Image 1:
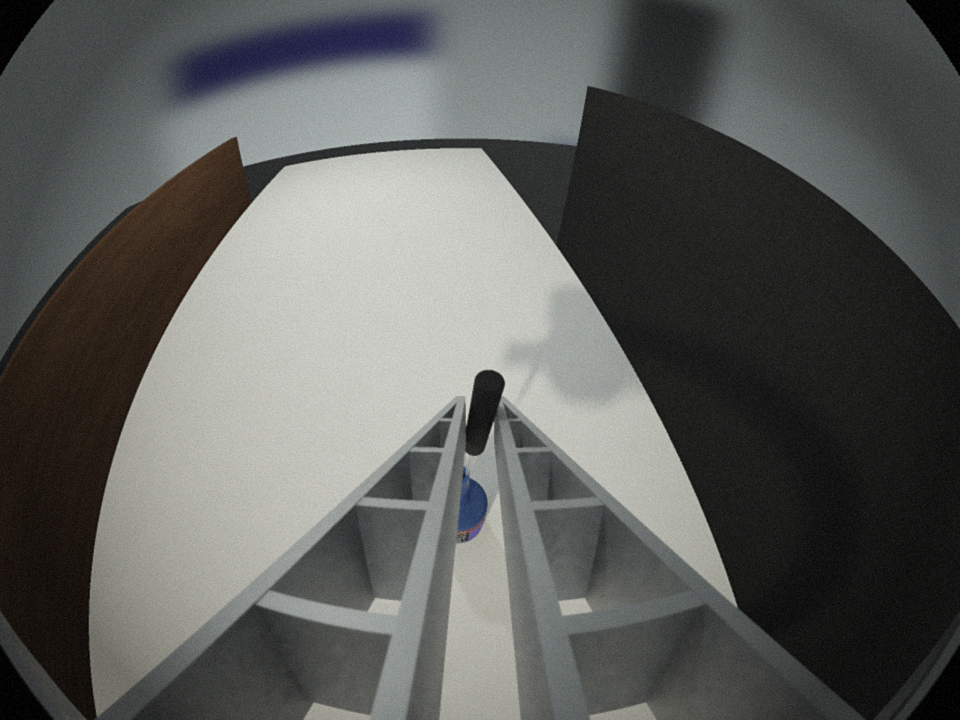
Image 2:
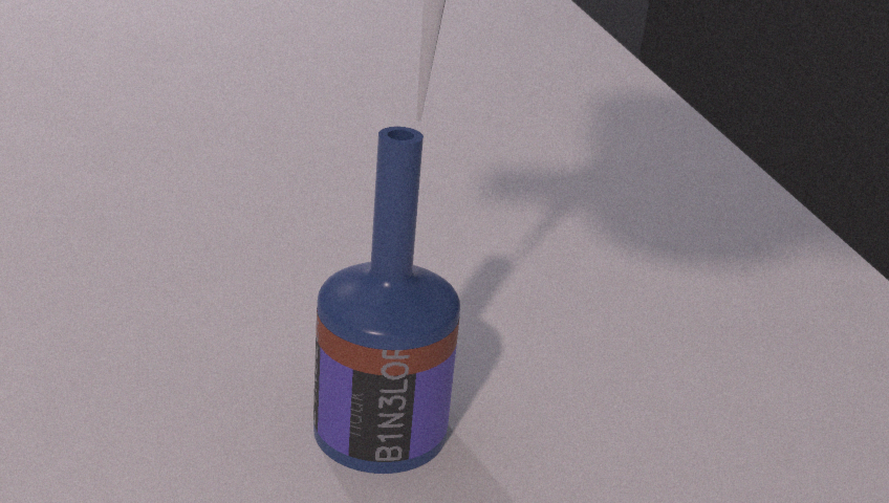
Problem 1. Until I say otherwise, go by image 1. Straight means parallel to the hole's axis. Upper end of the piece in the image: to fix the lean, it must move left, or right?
left
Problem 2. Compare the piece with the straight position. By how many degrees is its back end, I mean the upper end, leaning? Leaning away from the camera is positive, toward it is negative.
-4.5°
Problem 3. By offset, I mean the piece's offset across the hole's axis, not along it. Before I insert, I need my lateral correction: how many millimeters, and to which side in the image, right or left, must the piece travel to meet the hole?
3.9 mm, left
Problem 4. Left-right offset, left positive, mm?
-3.9 mm
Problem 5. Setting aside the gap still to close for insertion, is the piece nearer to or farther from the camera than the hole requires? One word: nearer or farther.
nearer
